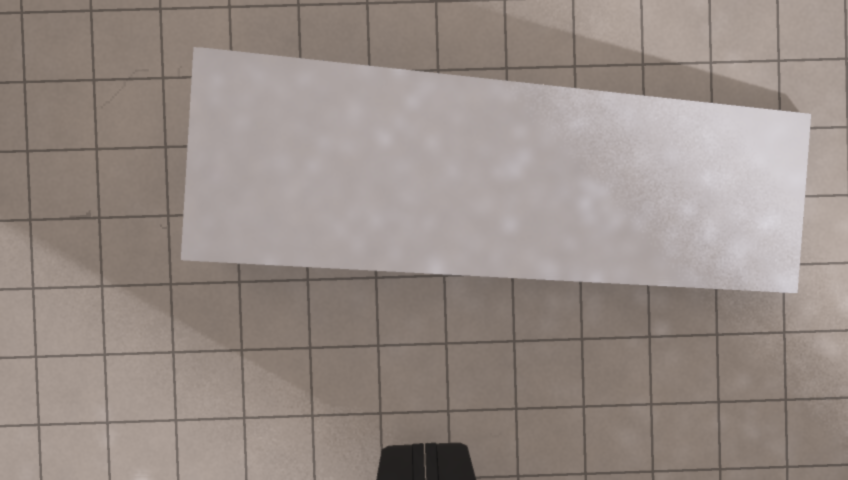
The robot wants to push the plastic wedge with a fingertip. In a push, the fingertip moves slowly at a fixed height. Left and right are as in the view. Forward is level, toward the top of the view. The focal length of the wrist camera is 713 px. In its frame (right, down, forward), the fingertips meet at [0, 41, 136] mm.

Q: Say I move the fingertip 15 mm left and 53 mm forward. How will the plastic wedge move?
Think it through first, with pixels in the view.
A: The push goes from [424, 453] to [343, 175].
In the view, it goes mostly up.
The center of mass is at [439, 177].
The push's line passes left of the center of mass.
Pushing up, left of the center of mass, turns it clockwise.
Answer: It slides, and turns clockwise by about 15° (seen from above).
